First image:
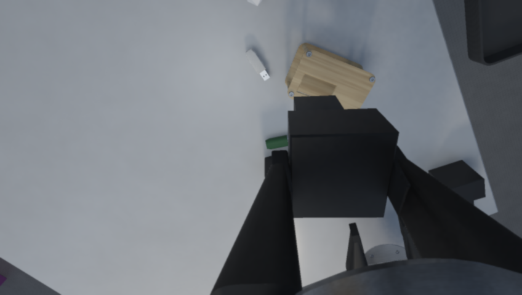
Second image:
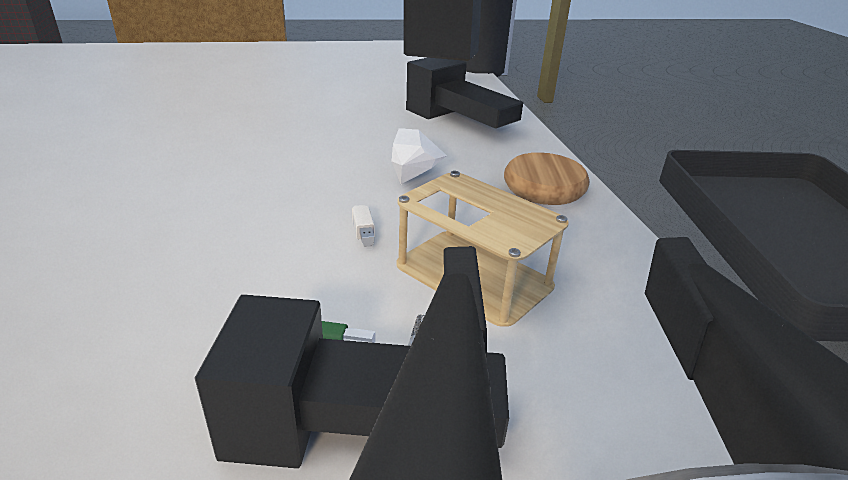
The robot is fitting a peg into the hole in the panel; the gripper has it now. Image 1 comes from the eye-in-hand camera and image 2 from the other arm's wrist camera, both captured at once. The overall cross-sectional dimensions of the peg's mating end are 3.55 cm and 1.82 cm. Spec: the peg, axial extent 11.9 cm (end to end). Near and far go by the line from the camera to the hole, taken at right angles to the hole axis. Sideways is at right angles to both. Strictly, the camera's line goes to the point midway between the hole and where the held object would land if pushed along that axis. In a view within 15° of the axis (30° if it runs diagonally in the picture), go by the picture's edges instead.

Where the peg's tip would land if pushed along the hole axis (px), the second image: [433, 192]
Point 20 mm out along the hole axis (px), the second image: [456, 175]
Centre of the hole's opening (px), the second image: [453, 206]
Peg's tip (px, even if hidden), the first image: [313, 105]

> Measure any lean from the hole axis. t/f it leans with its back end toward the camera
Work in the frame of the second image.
false
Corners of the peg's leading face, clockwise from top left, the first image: [294, 97], [333, 96], [332, 113], [294, 114]
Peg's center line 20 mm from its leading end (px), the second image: [442, 14]

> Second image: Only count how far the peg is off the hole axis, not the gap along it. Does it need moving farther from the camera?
No.
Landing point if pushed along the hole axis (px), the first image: [302, 79]
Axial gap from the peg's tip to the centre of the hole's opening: 81.9 mm
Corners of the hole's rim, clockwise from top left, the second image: [416, 200], [440, 188], [491, 211], [468, 225]

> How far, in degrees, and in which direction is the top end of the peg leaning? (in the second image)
2° to the left

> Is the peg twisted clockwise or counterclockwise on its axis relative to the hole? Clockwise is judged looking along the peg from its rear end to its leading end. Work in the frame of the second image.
Counterclockwise

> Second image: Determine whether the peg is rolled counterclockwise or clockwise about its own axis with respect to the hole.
Counterclockwise
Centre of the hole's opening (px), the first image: [316, 88]
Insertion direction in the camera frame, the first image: [0.00, -0.49, 0.87]

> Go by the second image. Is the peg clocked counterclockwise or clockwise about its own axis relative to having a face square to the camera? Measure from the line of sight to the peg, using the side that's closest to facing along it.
Clockwise

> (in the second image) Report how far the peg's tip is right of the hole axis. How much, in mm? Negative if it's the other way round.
-12.9

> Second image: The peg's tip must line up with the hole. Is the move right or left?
Right
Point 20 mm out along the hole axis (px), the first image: [319, 94]
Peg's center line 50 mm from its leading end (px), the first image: [321, 127]
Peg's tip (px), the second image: [441, 55]
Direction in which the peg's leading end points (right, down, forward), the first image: [0.05, -0.45, 0.89]
